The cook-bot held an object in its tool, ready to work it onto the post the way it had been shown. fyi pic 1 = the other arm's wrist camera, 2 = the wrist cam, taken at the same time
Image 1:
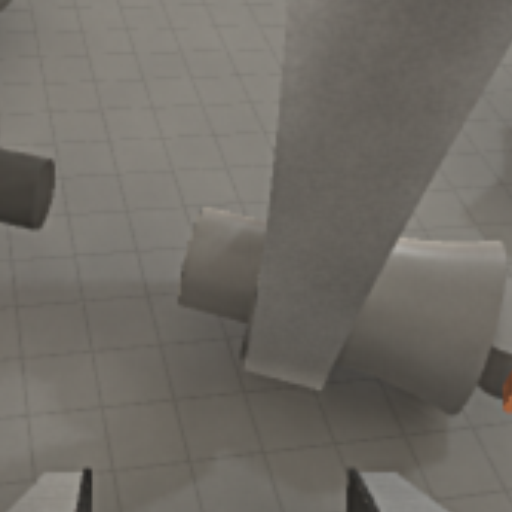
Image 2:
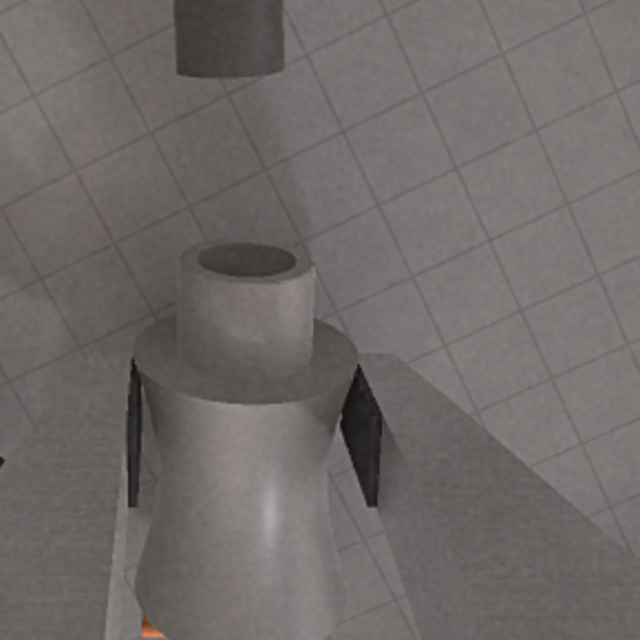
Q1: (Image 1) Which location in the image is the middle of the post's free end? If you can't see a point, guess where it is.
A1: (43, 194)
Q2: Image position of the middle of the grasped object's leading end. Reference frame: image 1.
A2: (191, 255)
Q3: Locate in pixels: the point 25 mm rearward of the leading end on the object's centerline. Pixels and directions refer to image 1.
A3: (315, 287)
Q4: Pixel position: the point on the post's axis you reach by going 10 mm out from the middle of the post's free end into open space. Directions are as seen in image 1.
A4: (93, 205)
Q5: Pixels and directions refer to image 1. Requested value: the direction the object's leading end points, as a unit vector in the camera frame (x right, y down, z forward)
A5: [-0.96, -0.25, 0.15]
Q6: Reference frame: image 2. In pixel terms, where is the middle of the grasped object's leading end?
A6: (246, 259)
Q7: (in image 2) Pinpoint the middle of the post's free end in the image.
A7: (230, 70)
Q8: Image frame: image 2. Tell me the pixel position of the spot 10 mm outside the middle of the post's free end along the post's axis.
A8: (232, 144)
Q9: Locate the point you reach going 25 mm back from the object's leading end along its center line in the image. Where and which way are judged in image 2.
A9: (243, 411)
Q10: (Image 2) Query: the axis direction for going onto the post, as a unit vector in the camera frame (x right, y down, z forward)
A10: [-0.04, -0.98, -0.22]
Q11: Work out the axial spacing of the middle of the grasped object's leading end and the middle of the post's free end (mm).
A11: 30
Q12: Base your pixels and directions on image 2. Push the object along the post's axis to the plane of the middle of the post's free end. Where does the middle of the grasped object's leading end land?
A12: (240, 60)
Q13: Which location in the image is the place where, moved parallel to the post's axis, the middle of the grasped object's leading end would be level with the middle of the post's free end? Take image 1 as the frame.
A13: (48, 224)
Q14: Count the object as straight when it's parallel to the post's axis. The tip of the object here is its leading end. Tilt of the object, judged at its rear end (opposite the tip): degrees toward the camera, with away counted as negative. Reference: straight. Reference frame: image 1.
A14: 2°
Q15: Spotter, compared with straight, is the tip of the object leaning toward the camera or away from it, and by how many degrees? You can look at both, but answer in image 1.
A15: Away from the camera, 2°
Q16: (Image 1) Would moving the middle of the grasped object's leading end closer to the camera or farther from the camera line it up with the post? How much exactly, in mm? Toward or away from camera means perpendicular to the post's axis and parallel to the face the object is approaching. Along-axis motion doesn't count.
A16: 8 mm closer
